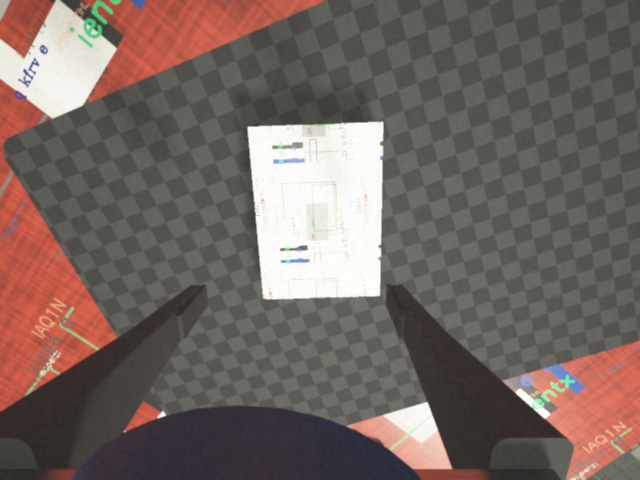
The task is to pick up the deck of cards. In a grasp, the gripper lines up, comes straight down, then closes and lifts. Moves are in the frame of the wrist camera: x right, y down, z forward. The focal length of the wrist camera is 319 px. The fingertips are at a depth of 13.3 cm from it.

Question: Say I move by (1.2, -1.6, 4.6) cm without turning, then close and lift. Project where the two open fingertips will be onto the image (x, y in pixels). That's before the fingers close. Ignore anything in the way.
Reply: (258, 252) and (390, 252)

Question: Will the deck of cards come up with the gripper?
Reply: Yes

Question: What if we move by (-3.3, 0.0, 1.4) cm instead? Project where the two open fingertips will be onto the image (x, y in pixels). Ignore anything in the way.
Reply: (145, 289) and (306, 289)

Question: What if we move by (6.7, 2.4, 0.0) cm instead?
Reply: (369, 353) and (547, 352)
